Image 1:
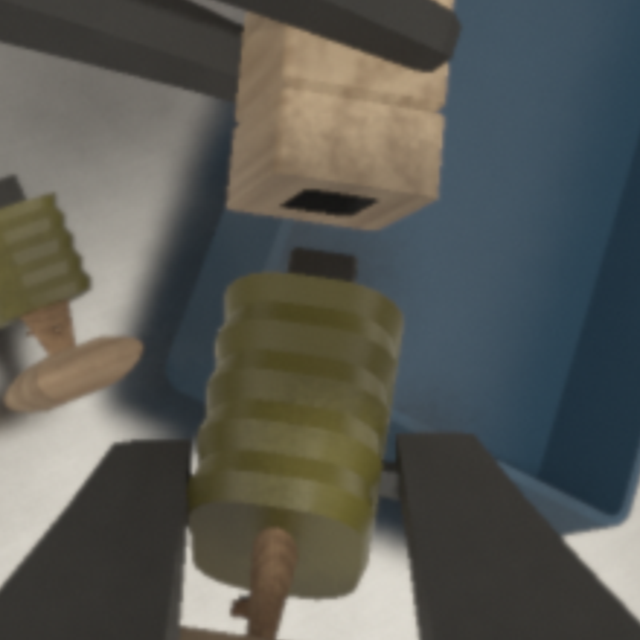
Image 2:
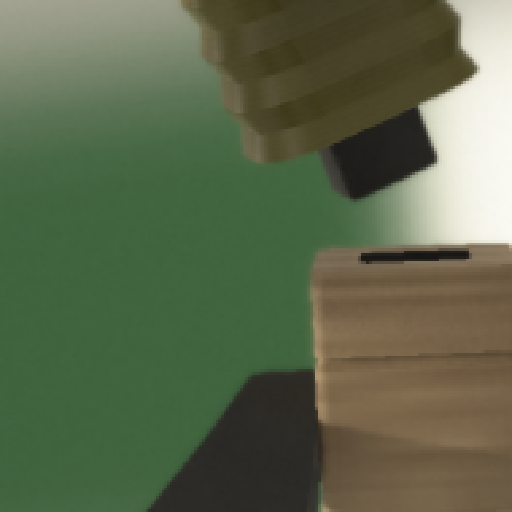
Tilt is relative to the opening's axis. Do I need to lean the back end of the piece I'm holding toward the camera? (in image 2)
No.
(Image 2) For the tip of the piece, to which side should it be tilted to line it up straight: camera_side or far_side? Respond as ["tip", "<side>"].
["tip", "camera_side"]
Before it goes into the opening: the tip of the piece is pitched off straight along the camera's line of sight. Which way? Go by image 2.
Away from the lens
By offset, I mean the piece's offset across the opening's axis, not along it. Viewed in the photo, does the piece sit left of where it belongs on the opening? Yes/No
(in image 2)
Yes
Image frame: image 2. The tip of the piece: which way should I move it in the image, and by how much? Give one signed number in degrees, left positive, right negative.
18.3°
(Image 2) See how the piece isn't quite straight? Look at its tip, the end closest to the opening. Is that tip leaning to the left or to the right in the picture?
Right
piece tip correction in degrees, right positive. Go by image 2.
-18.3
